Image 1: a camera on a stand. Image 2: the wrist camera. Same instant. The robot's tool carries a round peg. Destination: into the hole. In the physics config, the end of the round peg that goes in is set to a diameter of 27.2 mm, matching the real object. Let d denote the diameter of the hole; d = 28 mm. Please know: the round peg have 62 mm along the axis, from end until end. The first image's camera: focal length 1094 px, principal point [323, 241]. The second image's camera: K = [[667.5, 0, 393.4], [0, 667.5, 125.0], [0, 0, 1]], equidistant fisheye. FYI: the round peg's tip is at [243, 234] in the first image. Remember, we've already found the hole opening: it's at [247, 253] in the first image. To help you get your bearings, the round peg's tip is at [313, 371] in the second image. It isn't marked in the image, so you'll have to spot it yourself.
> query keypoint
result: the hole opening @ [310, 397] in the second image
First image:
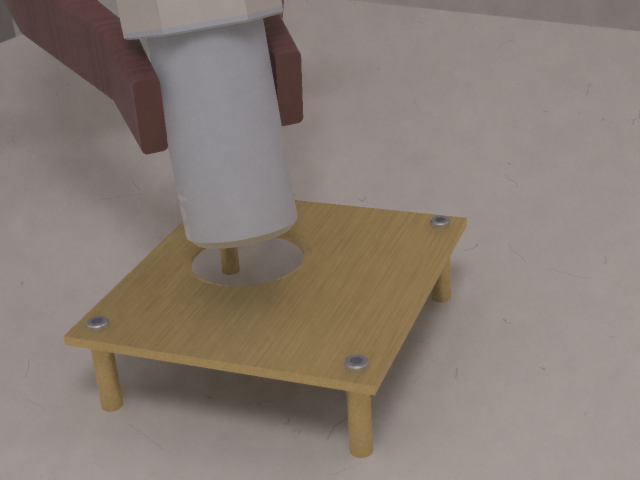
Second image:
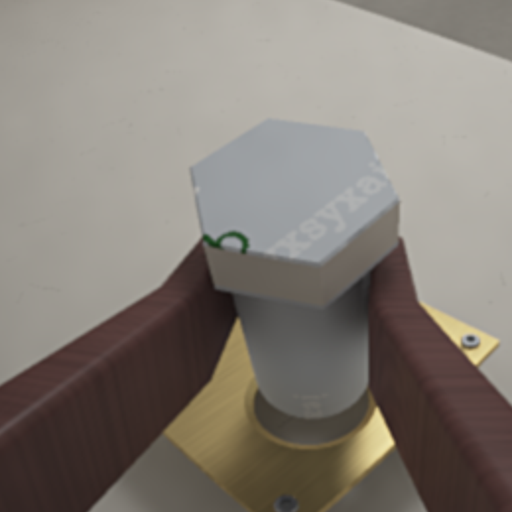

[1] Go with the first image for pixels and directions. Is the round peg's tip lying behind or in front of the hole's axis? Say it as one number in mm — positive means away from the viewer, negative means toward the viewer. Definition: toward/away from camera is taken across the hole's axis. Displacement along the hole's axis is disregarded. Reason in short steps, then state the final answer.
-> The first image: tip at [243, 234], hole at [247, 253]
The second image: tip at [313, 371], hole at [310, 397]
Let g be the gap along the axis, d the offset away from the first image's camera, and s the offset to the right in the first image
s ≈ -0.4 mm
In the first image it looks 4.7 mm out along the axis: 0.89 g + 0.46 d = 4.7
In the second image it looks 6.1 mm out along the axis: 0.67 g - 0.68 d + 0.29 s = 6.1
Solving: g = 6.6 mm, d = -2.6 mm
So: -2.6
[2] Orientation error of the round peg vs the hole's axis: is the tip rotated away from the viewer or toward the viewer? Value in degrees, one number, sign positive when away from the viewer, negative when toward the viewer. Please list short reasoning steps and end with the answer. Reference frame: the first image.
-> If it were straight, the round peg would be seen about 63° from end-on
It's seen about 77° from end-on
Its tail end leans 77 - 63 = 14° away from the viewer, so its tip points toward the viewer
So: -14
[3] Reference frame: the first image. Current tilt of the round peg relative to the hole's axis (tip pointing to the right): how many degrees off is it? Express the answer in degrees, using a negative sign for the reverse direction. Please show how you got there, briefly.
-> Tip at [243, 234]
50 mm back along its center line: [204, 26]
If it were straight, that would be at [222, 32]
The difference has a component of 17.4 px to the left
At about 4.46 px/mm, that's 17.4 / 4.46 = 3.9 mm
Its tail end leans asin(3.9 / 50) = 4° that way, so its tip points to the right
So: 4
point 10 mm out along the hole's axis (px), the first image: [243, 217]
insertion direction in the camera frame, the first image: [0.06, 0.89, 0.46]
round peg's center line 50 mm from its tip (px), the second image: [295, 229]
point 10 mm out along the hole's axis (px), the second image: [307, 368]
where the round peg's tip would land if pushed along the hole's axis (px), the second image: [315, 389]
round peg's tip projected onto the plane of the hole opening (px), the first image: [246, 258]
